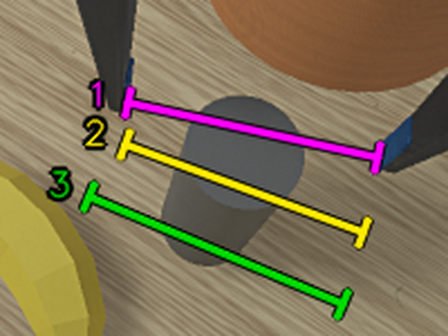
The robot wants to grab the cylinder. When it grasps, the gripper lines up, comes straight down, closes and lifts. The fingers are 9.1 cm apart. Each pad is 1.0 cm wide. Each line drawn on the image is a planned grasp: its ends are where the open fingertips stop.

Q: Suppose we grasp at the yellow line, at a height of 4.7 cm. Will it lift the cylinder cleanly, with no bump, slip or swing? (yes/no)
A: yes
